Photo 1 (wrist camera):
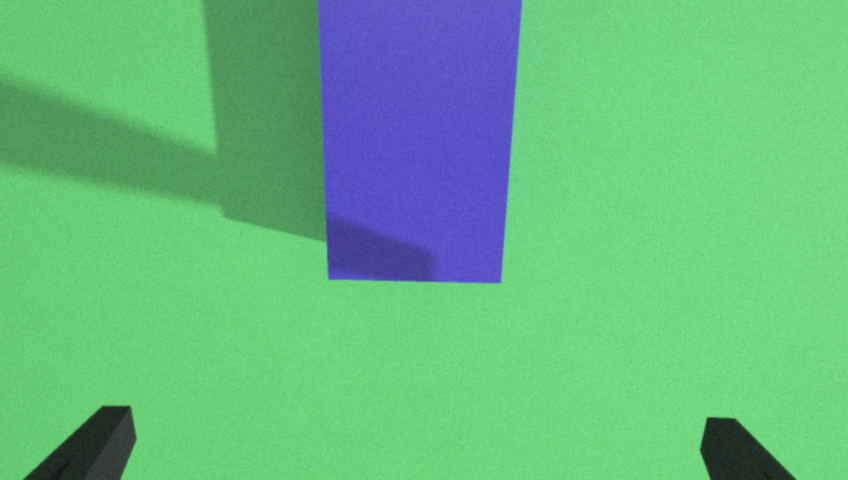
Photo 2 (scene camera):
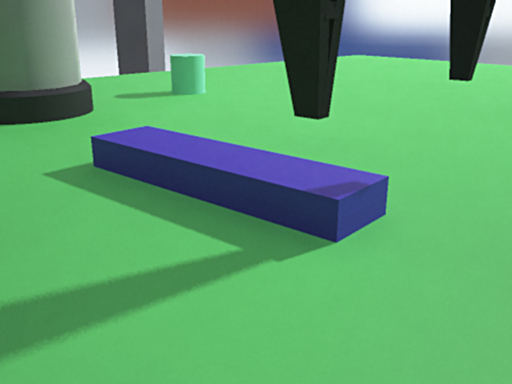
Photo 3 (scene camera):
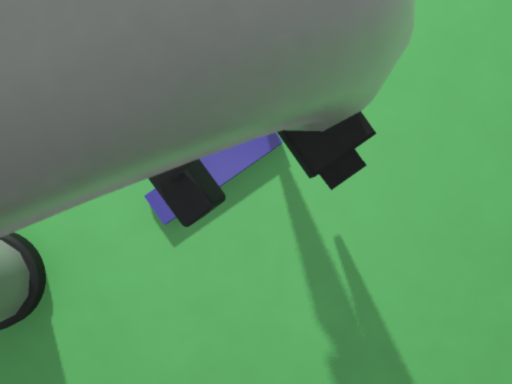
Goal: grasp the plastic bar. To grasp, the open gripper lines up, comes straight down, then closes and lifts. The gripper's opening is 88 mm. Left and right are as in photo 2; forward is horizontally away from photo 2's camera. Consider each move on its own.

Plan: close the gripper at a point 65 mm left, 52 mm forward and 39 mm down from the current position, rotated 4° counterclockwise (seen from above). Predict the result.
It's held firmly, and lifts cleanly.

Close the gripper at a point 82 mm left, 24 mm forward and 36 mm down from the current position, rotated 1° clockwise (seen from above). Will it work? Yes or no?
No

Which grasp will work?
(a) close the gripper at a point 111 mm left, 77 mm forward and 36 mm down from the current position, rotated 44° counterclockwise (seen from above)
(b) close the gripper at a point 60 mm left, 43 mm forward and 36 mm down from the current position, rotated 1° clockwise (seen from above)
(b)

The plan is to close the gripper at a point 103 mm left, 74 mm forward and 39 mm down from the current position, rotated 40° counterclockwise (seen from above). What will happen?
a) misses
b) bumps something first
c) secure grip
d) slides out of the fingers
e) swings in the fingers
d

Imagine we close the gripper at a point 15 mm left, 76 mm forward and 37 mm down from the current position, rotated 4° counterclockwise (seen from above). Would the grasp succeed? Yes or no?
No

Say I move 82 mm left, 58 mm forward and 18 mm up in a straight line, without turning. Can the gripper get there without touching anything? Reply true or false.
true
